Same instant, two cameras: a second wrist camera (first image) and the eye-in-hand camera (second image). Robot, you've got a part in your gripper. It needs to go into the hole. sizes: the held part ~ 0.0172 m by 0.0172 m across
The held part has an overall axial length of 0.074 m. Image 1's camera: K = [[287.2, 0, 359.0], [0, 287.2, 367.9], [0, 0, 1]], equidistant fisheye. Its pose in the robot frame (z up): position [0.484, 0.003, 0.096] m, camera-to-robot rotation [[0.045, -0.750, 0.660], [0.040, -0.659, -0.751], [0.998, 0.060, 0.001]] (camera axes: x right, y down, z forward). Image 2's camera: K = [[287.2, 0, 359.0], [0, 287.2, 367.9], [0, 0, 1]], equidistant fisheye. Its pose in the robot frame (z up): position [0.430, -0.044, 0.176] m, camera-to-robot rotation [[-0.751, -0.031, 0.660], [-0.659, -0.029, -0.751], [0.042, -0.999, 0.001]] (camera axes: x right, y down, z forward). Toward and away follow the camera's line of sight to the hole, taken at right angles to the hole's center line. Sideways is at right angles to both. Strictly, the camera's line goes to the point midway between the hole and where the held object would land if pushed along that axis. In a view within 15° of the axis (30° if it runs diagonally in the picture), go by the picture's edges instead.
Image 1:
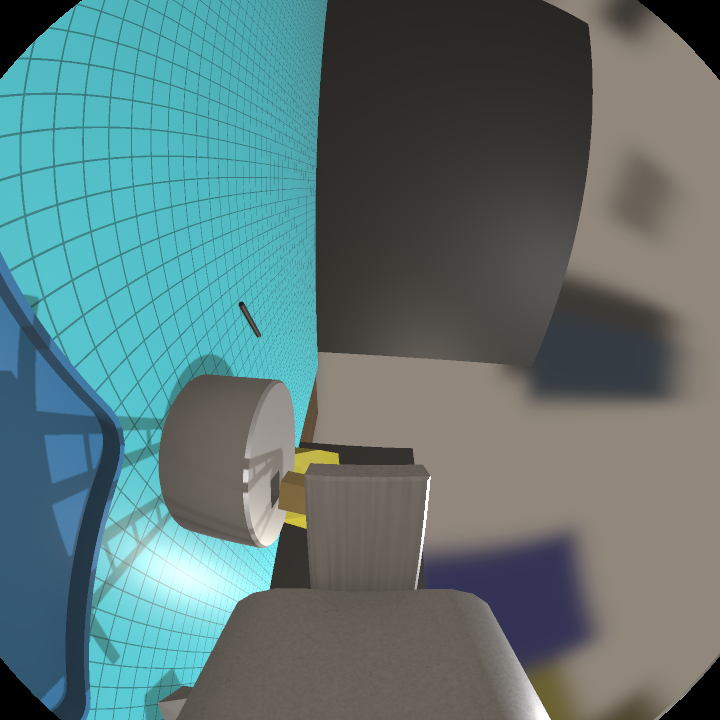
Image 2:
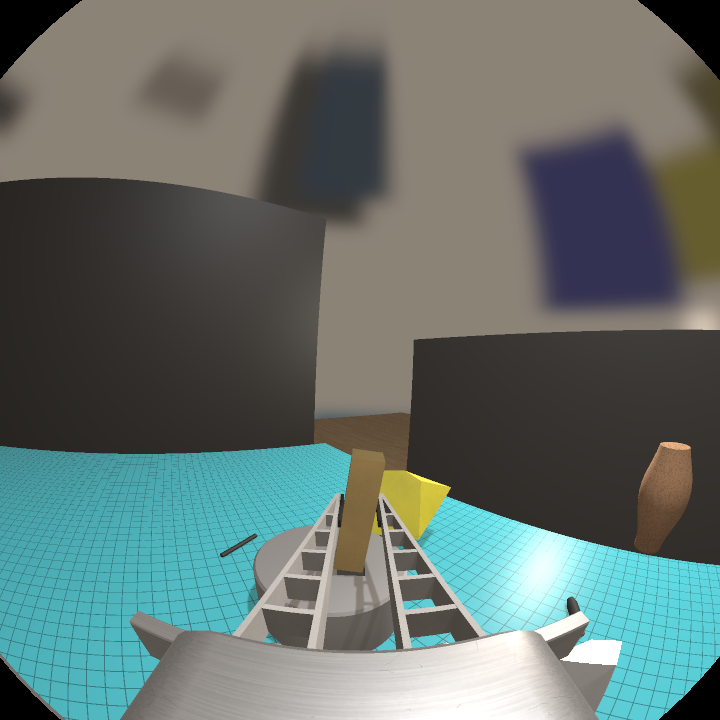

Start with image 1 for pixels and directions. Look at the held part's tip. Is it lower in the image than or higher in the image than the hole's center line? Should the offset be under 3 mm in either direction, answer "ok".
ok
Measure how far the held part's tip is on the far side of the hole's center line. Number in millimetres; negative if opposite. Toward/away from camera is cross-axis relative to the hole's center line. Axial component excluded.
-2.3
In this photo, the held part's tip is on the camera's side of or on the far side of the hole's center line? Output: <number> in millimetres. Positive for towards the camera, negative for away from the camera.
2.3
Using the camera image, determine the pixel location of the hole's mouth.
[275, 488]
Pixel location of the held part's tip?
[283, 489]
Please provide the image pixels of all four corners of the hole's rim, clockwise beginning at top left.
[279, 469], [279, 496], [271, 509], [270, 480]
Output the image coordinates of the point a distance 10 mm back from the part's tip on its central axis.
[300, 493]
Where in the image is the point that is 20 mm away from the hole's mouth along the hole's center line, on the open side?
[309, 493]
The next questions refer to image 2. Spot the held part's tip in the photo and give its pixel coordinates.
[348, 562]
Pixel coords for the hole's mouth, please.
[350, 566]
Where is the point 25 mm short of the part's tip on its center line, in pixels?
[354, 531]
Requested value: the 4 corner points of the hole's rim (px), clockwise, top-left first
[336, 557], [364, 559], [365, 575], [335, 574]
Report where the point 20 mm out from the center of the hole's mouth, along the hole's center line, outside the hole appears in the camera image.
[351, 542]
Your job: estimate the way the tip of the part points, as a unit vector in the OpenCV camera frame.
[-0.16, 0.99, 0.00]
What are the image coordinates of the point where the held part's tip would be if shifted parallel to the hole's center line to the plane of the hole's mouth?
[348, 568]
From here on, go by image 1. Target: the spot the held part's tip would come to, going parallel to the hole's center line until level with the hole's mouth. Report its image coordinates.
[274, 488]
